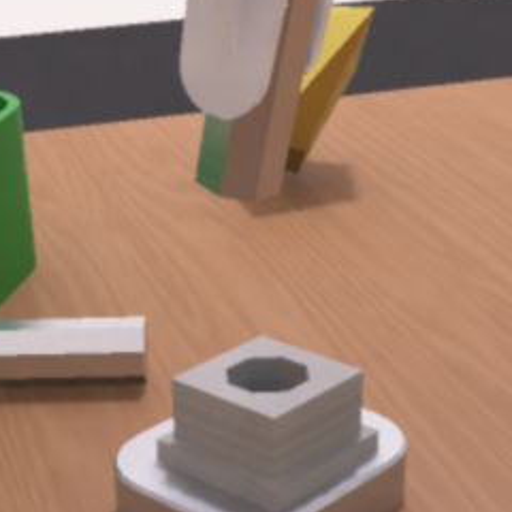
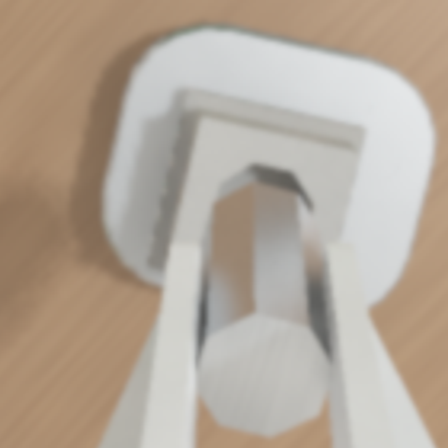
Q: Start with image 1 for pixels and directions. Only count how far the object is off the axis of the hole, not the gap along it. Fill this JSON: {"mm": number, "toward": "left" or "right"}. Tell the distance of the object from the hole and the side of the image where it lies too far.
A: {"mm": 4, "toward": "left"}

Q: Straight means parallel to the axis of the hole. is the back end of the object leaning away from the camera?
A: no

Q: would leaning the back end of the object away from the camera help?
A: yes

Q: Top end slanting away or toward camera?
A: toward

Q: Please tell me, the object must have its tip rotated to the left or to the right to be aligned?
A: To the right.
